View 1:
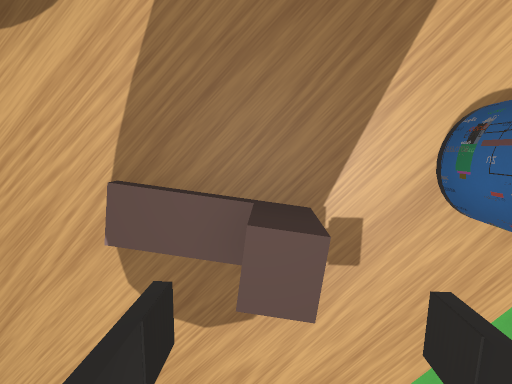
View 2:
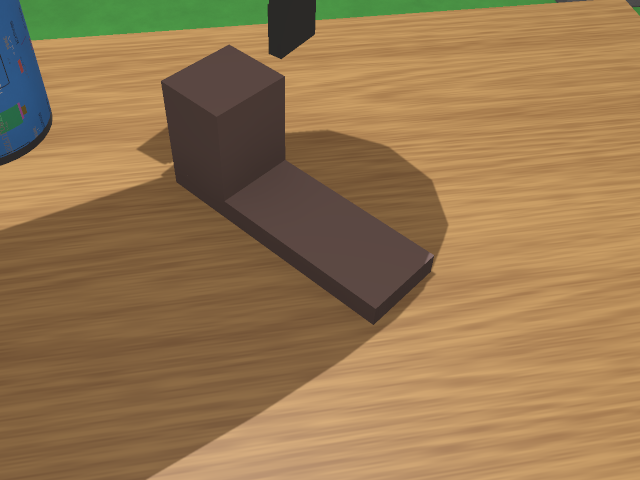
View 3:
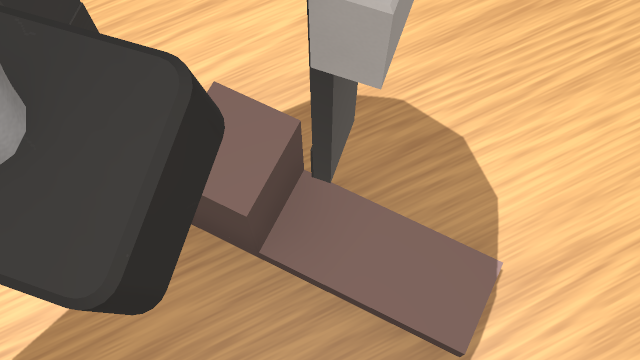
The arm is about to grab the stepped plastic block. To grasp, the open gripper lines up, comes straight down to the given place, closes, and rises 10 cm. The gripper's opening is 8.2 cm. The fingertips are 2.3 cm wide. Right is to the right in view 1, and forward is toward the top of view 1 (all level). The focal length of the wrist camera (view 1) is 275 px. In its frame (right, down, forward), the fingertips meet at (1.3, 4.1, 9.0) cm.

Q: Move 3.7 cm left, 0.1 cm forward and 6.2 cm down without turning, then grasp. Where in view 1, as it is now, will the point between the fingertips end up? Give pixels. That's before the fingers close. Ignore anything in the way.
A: (218, 247)

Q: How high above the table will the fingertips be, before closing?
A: 3.6 cm

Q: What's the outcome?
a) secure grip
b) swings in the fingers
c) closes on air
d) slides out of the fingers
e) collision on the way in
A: e
